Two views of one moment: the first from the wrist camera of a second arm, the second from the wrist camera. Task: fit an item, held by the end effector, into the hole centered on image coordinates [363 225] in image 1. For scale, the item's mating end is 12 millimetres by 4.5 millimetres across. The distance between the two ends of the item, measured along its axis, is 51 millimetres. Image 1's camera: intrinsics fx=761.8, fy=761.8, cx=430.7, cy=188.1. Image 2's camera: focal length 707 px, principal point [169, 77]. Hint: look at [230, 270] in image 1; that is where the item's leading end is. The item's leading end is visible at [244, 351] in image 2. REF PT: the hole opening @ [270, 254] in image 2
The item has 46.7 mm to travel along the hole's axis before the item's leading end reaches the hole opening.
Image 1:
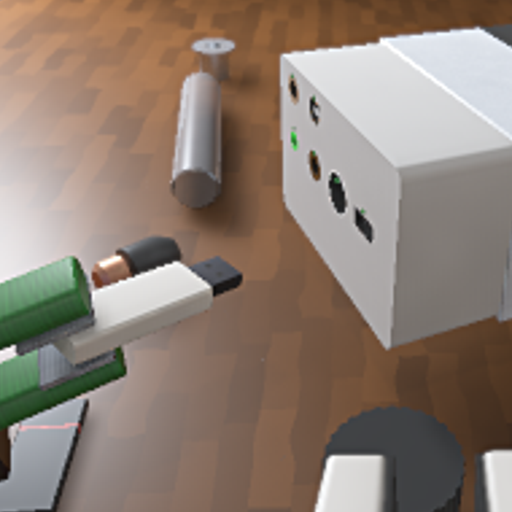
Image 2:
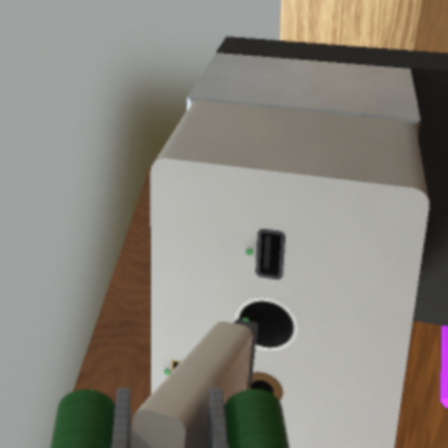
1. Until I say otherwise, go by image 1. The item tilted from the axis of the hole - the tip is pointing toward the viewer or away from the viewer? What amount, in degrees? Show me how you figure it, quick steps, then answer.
If it were straight, the item would be seen about 79° from end-on
It's seen about 60° from end-on
Its tail end leans 79 - 60 = 19° toward the viewer, so its tip points away from the viewer
Answer: 19° away

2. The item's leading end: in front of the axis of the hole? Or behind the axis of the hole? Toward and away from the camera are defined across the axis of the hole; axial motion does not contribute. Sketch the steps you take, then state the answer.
Image 1: tip at [230, 270], hole at [363, 225]
Image 2: tip at [244, 351], hole at [270, 254]
Let g be the gap along the axis, d the offset away from image 1's camera, and s the offset downward in image 1
s ≈ 4.6 mm
In image 1 it looks 41.3 mm out along the axis: 0.93 g + 0.36 d = 41.3
In image 2 it looks -0.9 mm across the axis (right is positive): 0.69 d + 0.72 s = -0.9
Solving: g = 46.8 mm, d = -6.1 mm
Answer: in front

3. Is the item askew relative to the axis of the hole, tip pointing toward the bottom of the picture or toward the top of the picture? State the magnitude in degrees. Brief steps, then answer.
Tip at [230, 270]
30 mm back along its center line: [136, 306]
If it were straight, that would be at [123, 295]
The difference has a component of 13.4 px toward the bottom of the picture
At about 3.66 px/mm, that's 13.4 / 3.66 = 3.7 mm
Its tail end leans asin(3.7 / 30) = 7° that way, so its tip points toward the top of the picture
Answer: 7° up

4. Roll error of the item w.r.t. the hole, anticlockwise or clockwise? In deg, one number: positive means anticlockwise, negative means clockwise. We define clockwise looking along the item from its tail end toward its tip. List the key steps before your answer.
Across its tip, its midline runs from [229, 276] to [230, 264]
Matched to the hole, that would run from [229, 276] to [230, 264]
So it's rolled about 0°
Answer: 0

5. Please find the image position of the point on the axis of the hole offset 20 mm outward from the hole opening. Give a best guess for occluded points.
[306, 237]

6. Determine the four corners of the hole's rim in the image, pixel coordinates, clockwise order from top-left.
[355, 208], [371, 228], [371, 241], [355, 222]

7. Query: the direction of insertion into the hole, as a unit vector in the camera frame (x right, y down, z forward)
[0.87, -0.18, 0.45]

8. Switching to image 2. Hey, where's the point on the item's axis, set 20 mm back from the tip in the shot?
[217, 390]

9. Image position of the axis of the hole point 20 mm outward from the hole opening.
[260, 301]

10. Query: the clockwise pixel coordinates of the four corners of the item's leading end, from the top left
[236, 318], [258, 323], [252, 384], [229, 378]

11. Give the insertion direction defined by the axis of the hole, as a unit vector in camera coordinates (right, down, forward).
[0.25, -0.32, 0.91]

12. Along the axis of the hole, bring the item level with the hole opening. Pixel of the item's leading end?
[272, 228]

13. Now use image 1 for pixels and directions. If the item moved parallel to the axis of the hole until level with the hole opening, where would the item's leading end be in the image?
[373, 237]

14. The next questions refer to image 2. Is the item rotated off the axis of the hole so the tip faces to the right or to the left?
right

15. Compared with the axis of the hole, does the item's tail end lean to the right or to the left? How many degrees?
8° left
